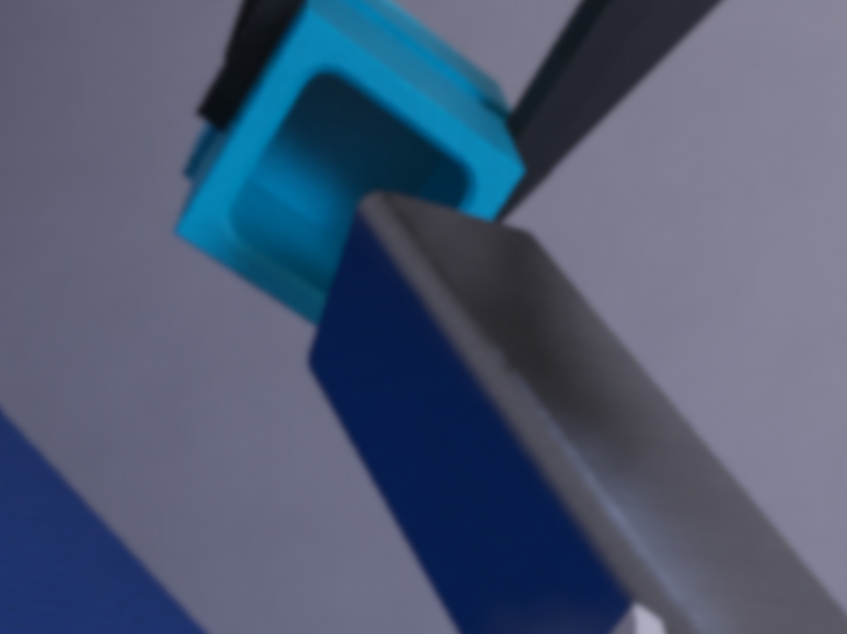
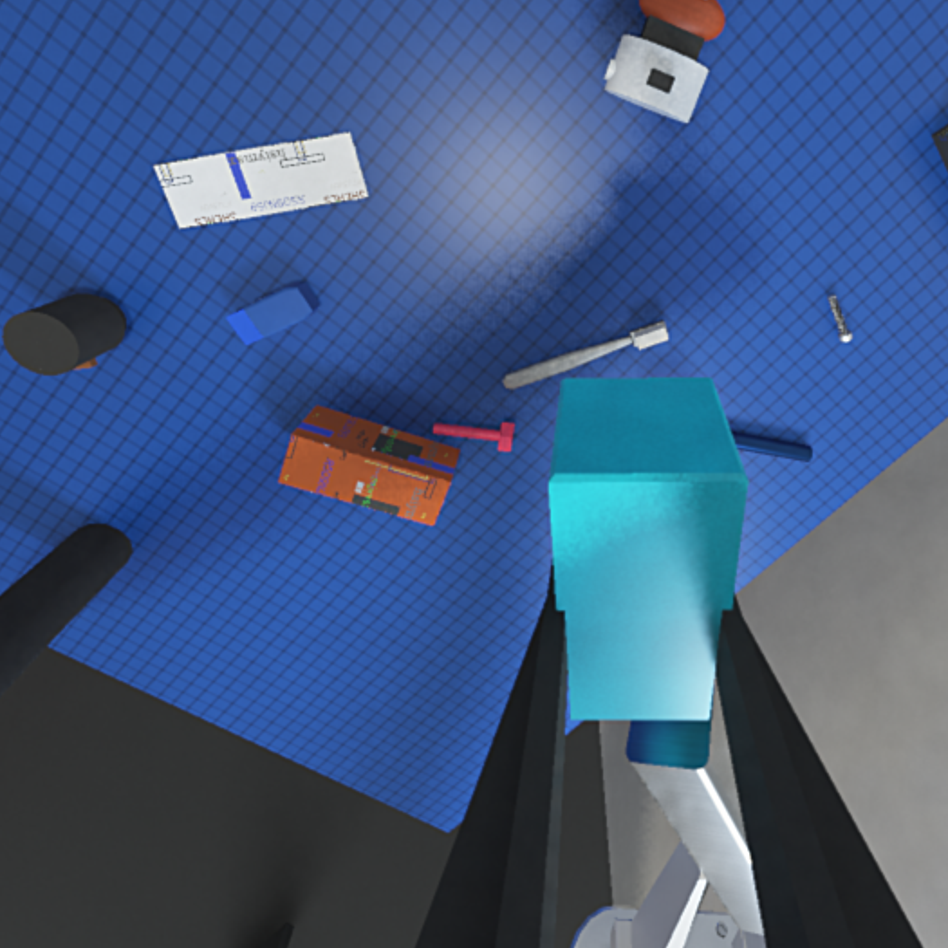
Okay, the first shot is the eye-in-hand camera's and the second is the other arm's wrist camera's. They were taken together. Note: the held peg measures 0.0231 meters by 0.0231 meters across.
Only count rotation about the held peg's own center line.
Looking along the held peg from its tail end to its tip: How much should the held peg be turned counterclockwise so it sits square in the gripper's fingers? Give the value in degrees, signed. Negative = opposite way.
-15

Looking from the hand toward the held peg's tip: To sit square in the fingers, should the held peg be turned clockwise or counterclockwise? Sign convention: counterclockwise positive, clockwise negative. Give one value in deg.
-15

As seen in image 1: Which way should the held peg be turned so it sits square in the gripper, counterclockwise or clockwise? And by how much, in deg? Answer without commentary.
Clockwise, 15 deg

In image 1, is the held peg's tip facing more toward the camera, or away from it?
Away
